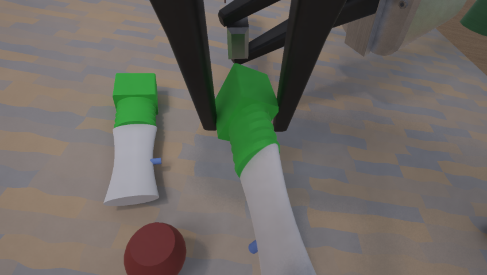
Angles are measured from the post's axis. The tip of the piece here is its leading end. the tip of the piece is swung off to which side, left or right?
left
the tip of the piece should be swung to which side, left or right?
right
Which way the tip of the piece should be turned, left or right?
It should be turned to the right.
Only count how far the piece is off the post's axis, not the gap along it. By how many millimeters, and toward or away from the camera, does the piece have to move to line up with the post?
8.3 mm toward the camera.
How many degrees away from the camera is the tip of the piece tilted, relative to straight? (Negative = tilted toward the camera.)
4°
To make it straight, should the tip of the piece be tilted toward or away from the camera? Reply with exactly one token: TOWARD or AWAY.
TOWARD
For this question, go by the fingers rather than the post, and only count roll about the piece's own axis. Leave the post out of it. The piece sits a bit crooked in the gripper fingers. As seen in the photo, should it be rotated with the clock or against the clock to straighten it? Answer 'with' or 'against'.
against
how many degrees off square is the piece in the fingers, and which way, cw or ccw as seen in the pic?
27° cw
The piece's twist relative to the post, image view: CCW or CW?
CW
